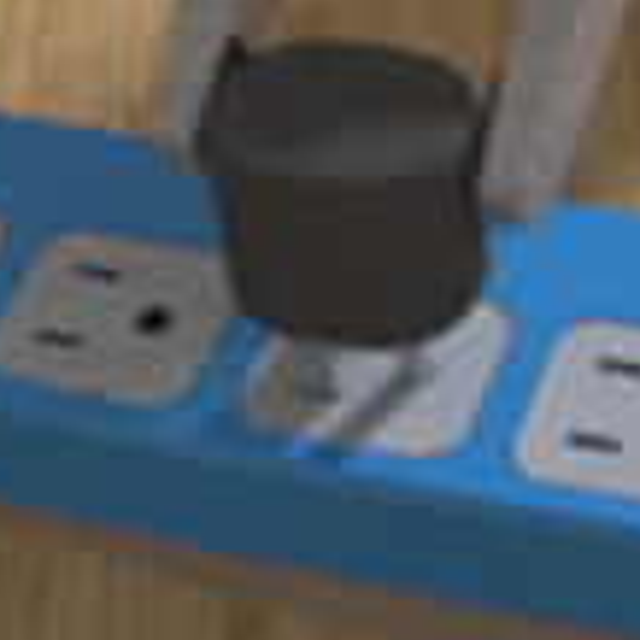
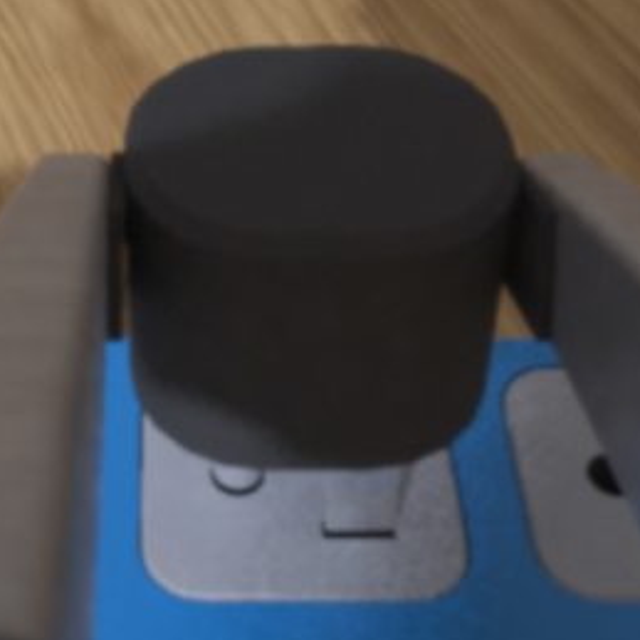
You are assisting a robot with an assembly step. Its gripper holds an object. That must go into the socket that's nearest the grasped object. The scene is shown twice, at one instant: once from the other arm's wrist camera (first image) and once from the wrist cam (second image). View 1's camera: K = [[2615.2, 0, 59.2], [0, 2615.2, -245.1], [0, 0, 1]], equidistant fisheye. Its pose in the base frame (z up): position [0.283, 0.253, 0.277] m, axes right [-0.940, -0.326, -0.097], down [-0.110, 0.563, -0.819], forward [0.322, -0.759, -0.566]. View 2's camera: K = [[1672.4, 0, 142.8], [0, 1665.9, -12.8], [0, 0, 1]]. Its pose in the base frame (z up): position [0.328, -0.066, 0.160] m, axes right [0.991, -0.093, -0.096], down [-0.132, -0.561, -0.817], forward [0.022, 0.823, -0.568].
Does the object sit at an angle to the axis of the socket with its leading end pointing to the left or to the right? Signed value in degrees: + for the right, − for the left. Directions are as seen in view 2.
0

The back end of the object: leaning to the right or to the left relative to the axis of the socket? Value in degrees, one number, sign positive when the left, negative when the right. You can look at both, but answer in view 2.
0

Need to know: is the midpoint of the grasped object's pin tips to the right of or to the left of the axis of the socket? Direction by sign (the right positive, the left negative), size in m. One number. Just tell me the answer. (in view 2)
0.000
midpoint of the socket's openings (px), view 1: (372, 362)
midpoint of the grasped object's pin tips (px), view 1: (371, 362)
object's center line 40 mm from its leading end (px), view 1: (340, 125)
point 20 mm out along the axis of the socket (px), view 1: (355, 249)
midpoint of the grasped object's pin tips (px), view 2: (298, 471)
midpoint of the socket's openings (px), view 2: (298, 474)
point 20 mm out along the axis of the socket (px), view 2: (309, 328)
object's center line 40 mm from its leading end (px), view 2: (317, 158)
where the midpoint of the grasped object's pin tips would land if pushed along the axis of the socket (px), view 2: (298, 472)
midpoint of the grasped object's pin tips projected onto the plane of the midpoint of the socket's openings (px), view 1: (371, 363)
